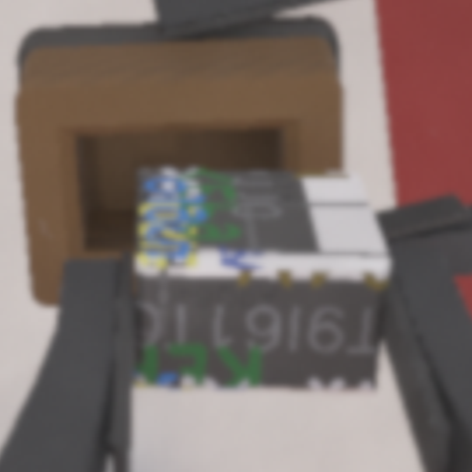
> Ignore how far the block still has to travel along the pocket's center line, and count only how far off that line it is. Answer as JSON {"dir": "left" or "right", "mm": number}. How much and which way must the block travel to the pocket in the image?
{"dir": "left", "mm": 8}
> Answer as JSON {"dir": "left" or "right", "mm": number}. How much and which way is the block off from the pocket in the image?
{"dir": "right", "mm": 8}
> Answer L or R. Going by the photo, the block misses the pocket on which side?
R
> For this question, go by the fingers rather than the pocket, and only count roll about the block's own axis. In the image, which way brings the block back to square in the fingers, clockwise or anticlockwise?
anticlockwise
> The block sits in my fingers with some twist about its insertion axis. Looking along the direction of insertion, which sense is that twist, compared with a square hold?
Clockwise
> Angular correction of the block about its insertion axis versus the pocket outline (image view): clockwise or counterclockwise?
counterclockwise
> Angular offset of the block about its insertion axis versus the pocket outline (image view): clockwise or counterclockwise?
clockwise
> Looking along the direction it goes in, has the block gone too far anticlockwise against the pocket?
No
